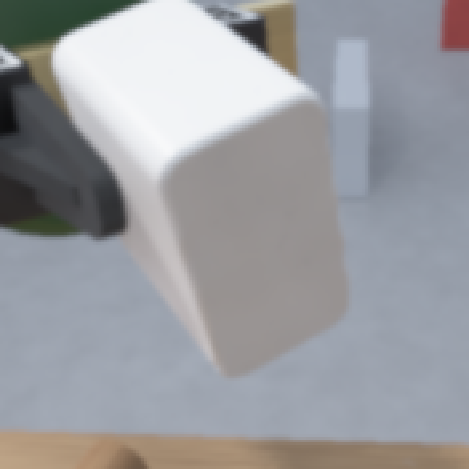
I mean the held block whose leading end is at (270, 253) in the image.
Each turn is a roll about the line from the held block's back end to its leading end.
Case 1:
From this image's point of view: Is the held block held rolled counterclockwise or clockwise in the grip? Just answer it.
Counterclockwise

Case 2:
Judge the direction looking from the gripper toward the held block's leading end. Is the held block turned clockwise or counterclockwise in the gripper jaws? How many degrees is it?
12° clockwise

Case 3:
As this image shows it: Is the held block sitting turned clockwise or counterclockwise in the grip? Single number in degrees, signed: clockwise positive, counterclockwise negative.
-12
